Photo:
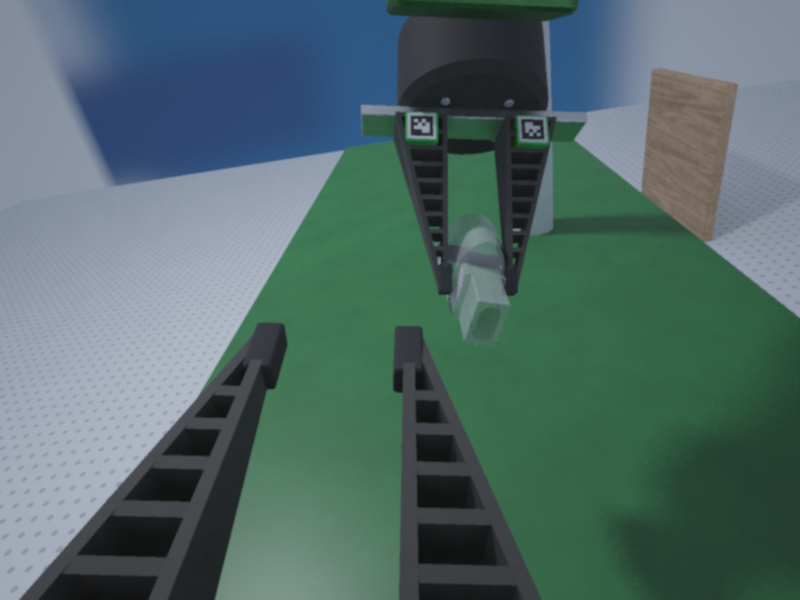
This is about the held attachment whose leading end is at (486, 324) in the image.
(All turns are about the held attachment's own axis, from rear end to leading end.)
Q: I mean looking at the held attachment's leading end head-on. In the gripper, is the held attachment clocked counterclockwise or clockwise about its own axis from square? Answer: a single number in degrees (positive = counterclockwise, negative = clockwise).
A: -8.6
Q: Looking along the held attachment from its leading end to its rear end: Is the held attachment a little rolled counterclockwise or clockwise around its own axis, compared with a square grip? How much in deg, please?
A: clockwise, 8.6°
